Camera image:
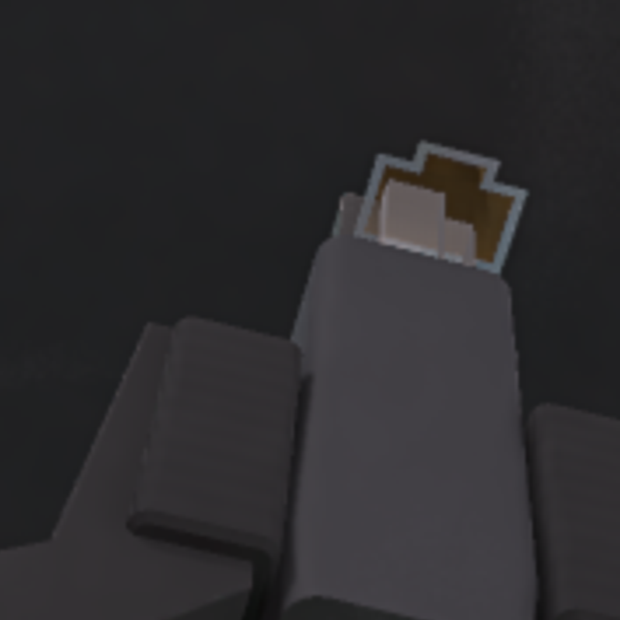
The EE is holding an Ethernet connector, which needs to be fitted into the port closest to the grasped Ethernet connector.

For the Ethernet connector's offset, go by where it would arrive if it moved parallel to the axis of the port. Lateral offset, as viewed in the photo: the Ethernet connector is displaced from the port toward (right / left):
Left
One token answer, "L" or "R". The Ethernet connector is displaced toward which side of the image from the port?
L
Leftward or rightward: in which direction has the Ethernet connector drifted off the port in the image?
Leftward
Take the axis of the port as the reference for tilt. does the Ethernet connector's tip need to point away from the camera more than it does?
no
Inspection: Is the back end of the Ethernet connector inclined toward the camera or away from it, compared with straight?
The back end is inclined 3° toward the camera.
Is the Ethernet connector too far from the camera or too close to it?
Too close to the camera, by 1.3 mm.
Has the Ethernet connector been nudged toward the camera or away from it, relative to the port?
Toward it
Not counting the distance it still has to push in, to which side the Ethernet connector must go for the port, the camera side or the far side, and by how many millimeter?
To the far side, 1.3 mm.
